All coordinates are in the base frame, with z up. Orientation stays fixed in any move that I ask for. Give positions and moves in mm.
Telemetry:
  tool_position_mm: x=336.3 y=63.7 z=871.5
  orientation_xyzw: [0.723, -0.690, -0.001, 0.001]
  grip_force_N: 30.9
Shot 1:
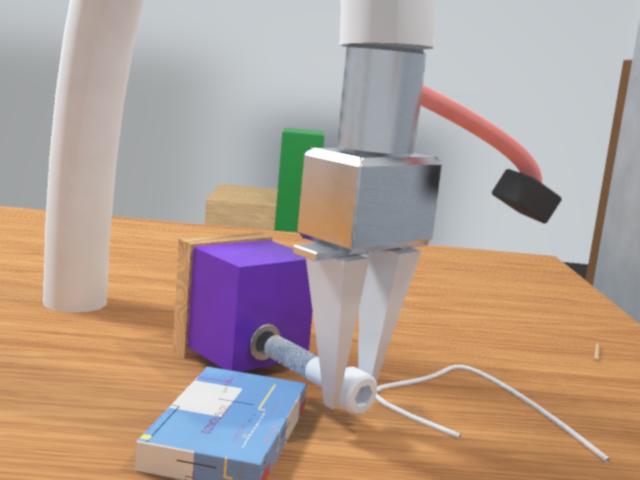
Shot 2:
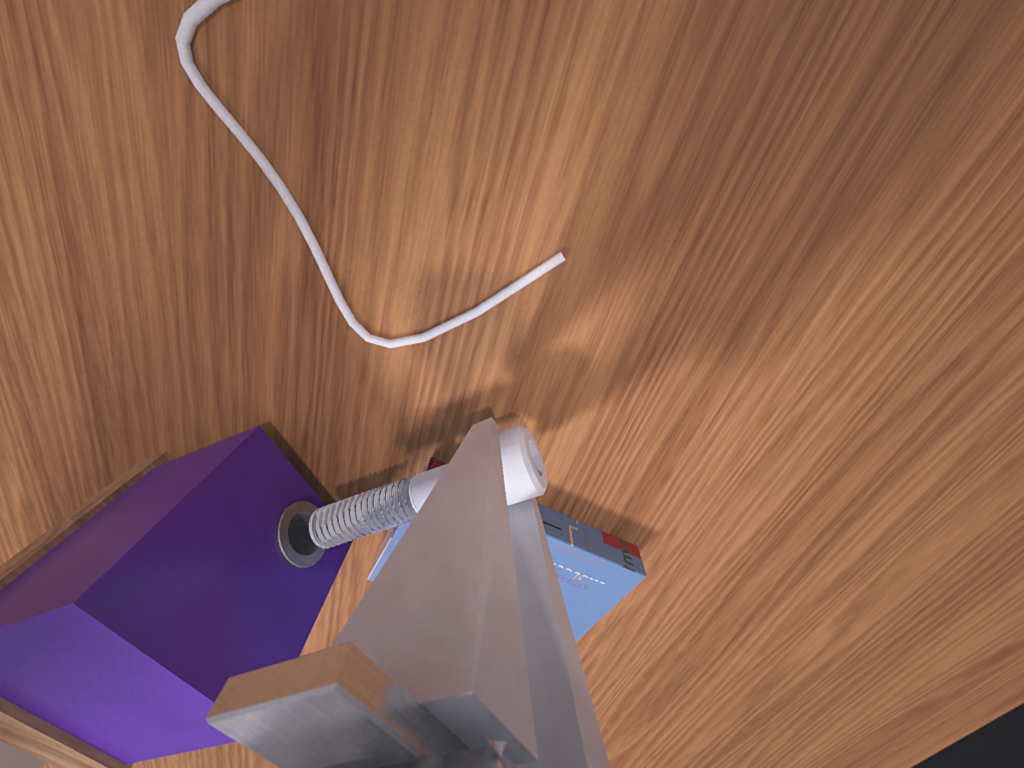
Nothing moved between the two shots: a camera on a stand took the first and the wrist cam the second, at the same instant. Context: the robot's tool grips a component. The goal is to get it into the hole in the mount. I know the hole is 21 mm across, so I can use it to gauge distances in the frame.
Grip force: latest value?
30.9 N
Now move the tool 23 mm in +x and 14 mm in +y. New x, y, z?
x=359.3 y=77.7 z=871.5
